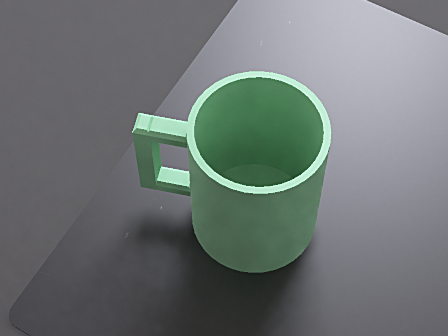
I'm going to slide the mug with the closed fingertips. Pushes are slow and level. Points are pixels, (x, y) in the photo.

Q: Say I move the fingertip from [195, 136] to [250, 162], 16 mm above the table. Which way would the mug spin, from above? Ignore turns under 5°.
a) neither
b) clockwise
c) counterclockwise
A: b
